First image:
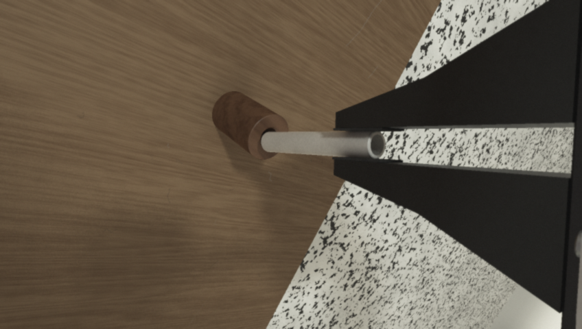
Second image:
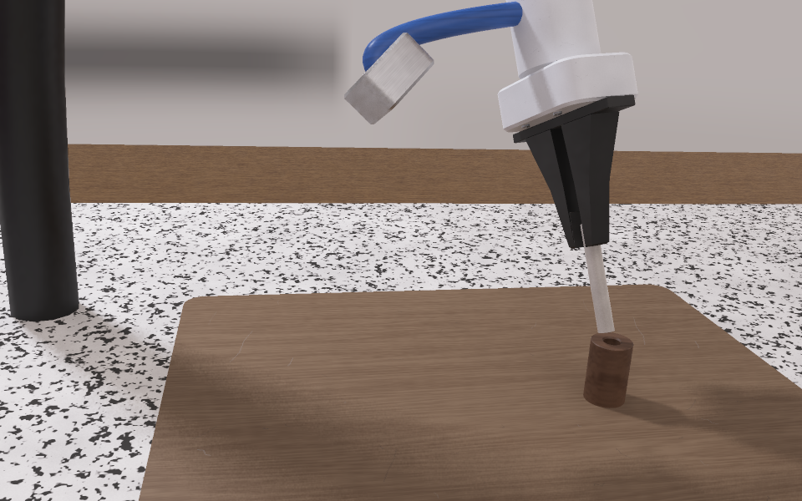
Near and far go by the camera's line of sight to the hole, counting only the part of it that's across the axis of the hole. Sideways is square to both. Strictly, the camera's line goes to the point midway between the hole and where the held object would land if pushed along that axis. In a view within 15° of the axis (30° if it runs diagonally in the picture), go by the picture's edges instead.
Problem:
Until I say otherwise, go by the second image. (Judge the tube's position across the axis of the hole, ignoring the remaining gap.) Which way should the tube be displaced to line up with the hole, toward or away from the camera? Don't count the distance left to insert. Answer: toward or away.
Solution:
away
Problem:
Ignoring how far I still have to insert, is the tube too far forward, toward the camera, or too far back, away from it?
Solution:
It's too far forward.
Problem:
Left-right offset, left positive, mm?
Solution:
4.1 mm
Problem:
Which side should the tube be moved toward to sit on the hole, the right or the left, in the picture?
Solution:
right
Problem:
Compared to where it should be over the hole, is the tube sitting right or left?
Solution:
left
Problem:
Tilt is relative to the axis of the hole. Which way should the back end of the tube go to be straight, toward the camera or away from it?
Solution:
Toward the camera, by 15.0°.
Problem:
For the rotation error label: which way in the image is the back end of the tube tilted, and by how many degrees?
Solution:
Left, 16.9°
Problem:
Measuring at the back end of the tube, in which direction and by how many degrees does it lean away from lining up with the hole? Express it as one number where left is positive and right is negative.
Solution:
+16.9°
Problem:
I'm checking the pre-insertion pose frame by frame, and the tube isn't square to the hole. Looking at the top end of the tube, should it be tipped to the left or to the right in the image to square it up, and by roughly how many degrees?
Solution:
To the right, about 16.9°
